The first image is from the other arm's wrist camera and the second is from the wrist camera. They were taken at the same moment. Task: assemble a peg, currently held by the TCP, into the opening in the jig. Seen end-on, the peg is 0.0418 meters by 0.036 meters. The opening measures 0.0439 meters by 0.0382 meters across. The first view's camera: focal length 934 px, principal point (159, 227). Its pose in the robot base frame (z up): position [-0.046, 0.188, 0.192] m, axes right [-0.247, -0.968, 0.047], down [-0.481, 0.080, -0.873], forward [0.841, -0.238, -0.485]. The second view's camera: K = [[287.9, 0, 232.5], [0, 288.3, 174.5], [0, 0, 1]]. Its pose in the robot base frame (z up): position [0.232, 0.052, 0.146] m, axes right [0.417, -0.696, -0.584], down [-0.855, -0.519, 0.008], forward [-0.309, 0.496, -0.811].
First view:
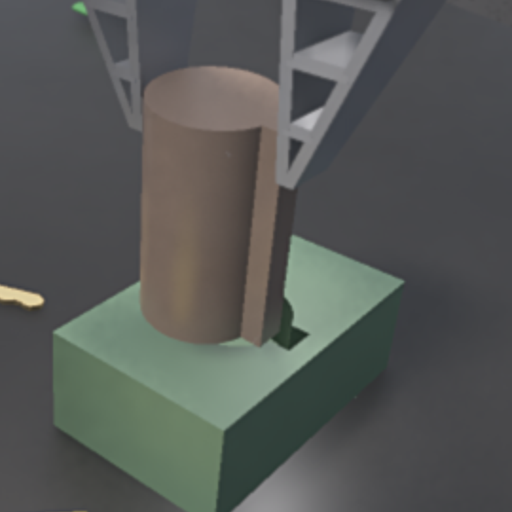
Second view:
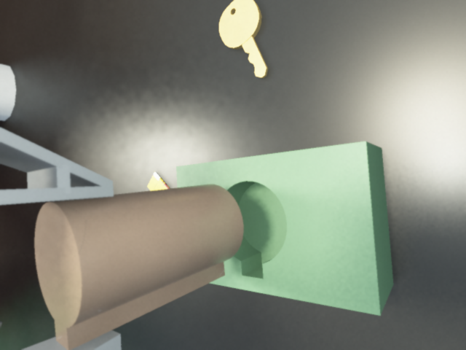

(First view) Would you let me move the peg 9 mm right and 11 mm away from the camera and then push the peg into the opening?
No. Tilt the peg's rear end 5° away from the camera, pivoting on its tip. Then make that move, and push it straight in.
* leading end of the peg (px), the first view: (201, 303)
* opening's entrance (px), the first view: (230, 308)
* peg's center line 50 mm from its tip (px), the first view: (212, 151)
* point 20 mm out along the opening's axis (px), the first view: (236, 251)
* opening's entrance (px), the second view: (248, 222)
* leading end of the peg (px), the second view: (212, 222)
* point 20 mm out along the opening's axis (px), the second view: (221, 229)
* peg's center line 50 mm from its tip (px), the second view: (108, 249)
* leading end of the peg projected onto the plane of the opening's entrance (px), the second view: (224, 220)
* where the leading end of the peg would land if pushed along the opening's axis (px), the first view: (199, 327)

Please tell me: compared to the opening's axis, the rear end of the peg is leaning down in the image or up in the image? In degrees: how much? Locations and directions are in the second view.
down, 1°
